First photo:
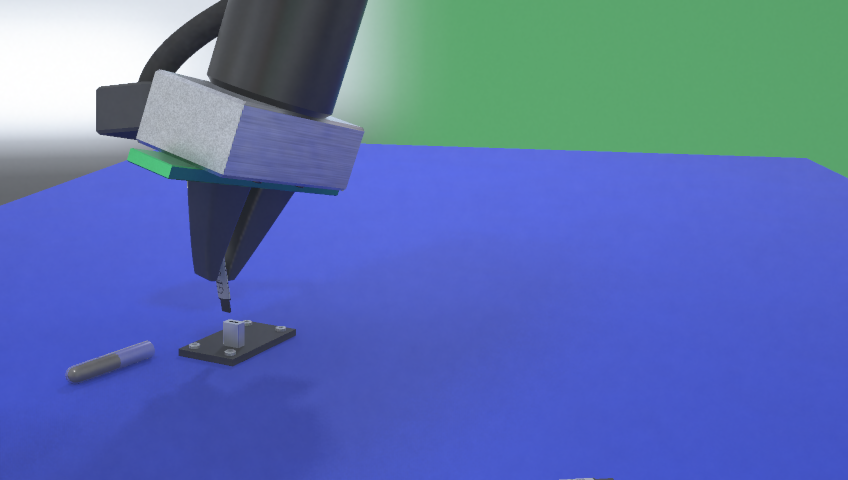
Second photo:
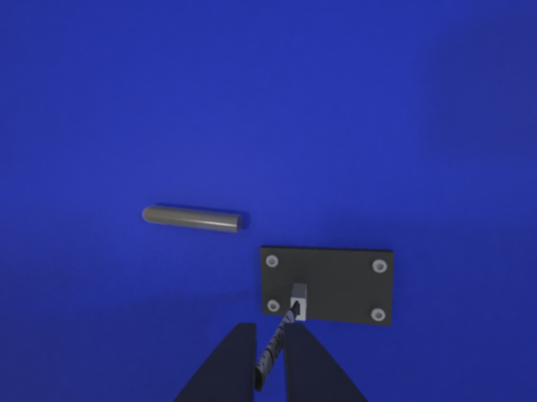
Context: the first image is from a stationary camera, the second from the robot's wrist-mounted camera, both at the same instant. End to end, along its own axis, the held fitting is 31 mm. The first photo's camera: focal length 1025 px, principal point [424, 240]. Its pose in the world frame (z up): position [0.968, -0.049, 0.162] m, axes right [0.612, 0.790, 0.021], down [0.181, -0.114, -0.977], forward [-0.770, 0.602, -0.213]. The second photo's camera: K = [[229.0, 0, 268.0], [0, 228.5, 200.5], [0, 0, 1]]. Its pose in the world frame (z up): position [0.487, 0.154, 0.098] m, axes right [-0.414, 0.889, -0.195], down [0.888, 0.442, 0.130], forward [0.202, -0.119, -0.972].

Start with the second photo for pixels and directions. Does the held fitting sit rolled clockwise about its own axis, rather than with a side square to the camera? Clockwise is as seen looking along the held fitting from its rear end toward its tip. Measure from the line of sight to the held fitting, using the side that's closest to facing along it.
no
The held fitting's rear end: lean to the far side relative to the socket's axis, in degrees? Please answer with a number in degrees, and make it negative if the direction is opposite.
4
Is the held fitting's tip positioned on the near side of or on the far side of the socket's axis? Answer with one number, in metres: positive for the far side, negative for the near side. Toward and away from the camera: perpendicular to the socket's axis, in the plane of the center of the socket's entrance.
-0.0040
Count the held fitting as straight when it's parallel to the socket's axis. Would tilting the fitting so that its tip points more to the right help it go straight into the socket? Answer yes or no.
no
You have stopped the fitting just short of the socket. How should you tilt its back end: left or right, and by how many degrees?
Right, 14°
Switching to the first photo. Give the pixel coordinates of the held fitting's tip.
[226, 311]
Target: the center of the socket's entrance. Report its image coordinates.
[233, 321]
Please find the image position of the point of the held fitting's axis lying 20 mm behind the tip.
[220, 275]
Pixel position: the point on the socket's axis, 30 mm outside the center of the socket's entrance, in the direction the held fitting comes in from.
[232, 261]
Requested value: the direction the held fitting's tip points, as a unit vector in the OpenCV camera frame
[0.05, 0.90, 0.43]
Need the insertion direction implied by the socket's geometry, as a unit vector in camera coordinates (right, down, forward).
[-0.02, 0.98, 0.21]
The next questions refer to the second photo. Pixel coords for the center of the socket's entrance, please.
[298, 309]
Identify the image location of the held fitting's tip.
[297, 306]
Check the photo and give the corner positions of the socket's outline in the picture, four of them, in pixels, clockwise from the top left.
[296, 302], [300, 303], [300, 315], [296, 315]
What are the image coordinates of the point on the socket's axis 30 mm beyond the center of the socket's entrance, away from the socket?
[290, 377]
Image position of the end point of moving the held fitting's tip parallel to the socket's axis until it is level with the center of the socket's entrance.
[298, 299]
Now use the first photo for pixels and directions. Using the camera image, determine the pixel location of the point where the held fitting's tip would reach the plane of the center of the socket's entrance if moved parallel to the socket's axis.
[226, 320]
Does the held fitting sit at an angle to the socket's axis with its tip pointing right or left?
right
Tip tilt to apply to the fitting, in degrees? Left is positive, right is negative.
+7°
